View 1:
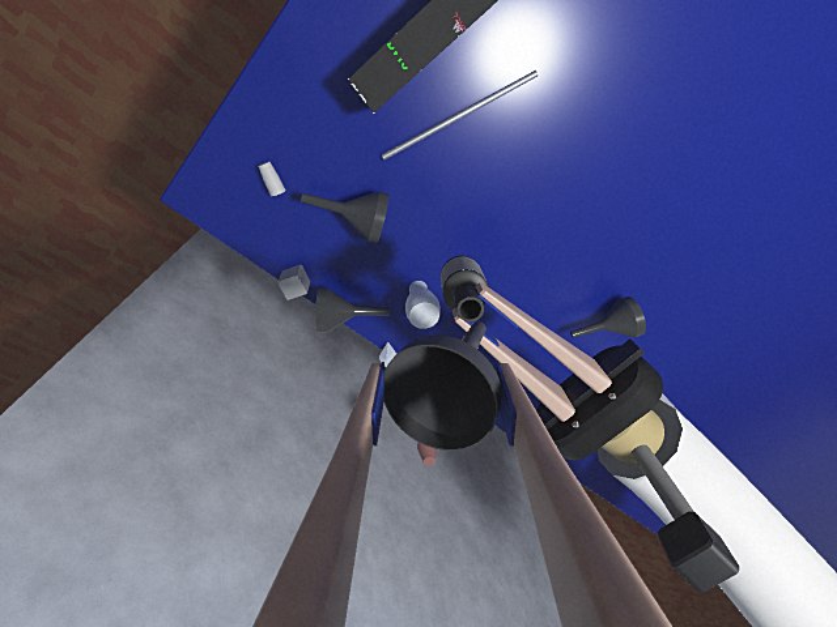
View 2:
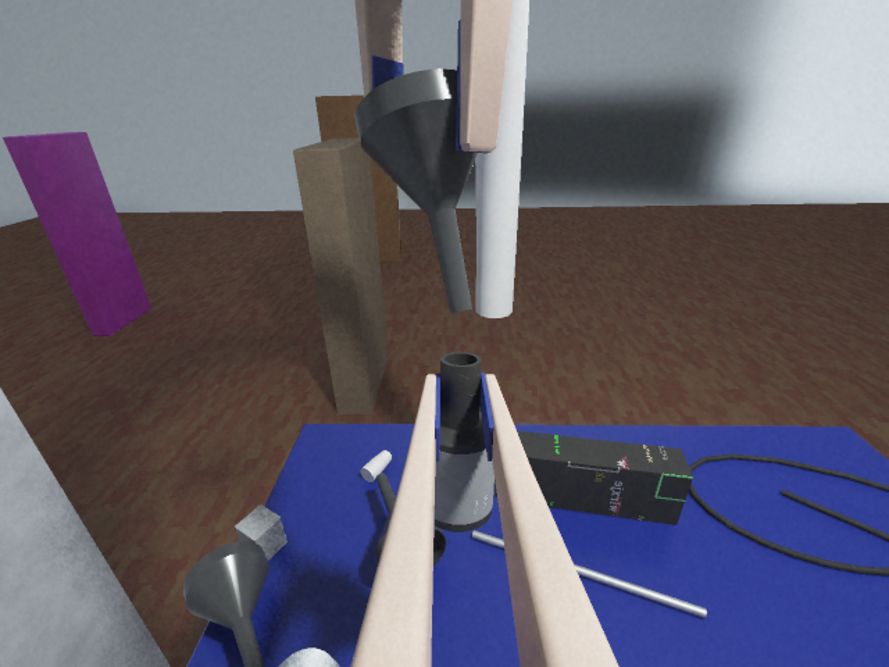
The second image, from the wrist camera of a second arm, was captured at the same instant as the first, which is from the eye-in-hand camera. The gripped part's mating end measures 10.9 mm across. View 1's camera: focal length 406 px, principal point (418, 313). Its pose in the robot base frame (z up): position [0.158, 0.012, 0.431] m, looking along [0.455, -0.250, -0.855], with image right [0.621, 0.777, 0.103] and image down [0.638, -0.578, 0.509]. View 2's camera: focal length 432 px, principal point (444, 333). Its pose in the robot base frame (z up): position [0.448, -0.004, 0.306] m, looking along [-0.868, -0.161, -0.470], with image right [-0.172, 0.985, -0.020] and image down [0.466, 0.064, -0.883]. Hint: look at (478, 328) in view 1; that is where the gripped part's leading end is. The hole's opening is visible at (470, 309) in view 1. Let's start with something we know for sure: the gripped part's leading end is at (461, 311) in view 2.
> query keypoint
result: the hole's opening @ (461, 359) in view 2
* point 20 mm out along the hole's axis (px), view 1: (474, 322)
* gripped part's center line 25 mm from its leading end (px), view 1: (468, 345)
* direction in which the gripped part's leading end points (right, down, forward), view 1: [0.35, -0.35, 0.87]
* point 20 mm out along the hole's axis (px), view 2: (462, 313)
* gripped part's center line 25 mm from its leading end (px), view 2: (448, 248)
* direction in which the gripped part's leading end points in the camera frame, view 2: [0.20, 0.98, 0.03]
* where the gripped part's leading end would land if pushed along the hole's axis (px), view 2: (460, 362)
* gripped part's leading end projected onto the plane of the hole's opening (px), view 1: (474, 314)
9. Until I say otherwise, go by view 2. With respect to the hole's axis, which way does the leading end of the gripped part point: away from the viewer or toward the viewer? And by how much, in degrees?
15 deg toward
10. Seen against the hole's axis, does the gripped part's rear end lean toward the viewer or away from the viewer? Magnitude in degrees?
15 deg away
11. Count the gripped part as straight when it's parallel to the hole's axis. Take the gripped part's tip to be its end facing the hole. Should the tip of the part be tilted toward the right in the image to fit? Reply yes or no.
no
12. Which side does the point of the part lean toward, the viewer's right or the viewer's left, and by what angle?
The viewer's right, 13°
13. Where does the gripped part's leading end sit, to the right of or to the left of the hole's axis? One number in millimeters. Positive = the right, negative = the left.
-0.4
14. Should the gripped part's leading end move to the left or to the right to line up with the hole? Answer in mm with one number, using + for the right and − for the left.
0.4
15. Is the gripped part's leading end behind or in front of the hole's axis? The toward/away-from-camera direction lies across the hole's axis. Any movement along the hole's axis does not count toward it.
in front
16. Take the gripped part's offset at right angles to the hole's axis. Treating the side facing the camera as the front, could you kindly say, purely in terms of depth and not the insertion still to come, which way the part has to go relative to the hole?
Toward the back
